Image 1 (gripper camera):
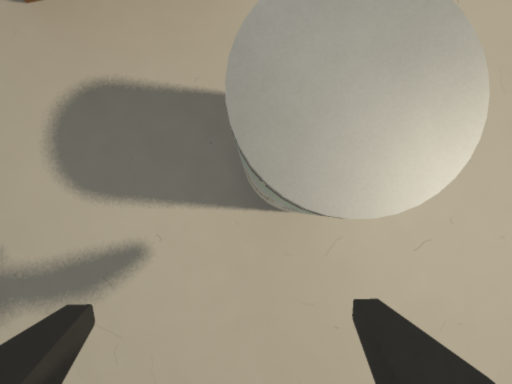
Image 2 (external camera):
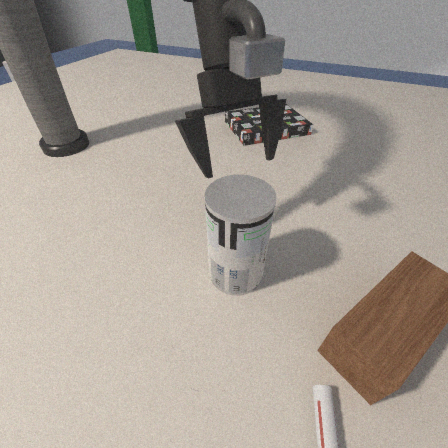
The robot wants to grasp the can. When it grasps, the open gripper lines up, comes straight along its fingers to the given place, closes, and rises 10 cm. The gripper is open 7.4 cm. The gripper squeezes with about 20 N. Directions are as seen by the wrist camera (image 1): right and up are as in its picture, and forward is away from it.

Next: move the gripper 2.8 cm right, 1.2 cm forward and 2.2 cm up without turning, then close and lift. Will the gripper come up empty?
Yes.
